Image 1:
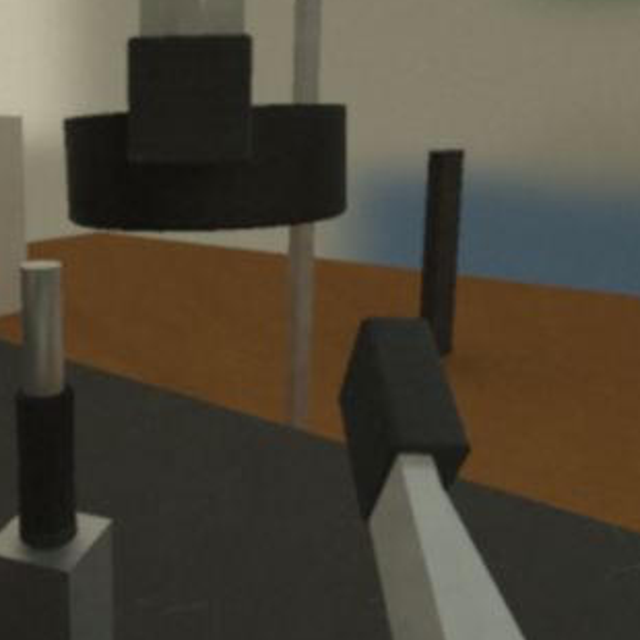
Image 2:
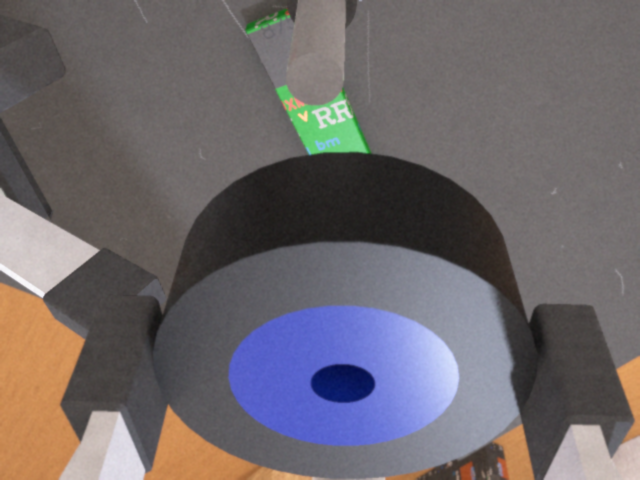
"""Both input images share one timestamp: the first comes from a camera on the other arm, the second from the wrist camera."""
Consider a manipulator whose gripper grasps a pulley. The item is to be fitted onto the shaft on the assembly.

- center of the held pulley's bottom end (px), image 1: [205, 215]
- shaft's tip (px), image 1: [40, 264]
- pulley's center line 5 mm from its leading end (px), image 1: [204, 190]
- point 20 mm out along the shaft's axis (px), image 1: [38, 165]
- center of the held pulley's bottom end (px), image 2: [343, 285]
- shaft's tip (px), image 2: [314, 80]
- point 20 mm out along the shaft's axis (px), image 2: [306, 161]
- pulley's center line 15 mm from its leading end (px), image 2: [343, 356]
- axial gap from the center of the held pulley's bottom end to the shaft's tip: 9.9 mm
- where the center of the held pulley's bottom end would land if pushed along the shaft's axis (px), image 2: [344, 245]
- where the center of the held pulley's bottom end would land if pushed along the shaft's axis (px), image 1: [205, 263]
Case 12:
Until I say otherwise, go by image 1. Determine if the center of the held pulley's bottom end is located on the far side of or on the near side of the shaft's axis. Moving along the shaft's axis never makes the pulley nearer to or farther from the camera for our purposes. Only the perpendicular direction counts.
near side
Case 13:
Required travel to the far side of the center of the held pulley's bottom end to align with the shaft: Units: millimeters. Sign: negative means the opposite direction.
1.0
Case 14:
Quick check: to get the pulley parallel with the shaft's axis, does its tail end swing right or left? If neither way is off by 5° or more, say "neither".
neither
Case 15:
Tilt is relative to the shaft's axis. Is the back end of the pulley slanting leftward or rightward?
It slants leftward.
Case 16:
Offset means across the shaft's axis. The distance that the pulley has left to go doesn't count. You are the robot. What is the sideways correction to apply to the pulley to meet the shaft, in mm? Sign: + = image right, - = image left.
-33.5 mm
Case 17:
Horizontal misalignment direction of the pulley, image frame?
right
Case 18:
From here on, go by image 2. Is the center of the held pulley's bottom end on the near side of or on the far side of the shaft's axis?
far side
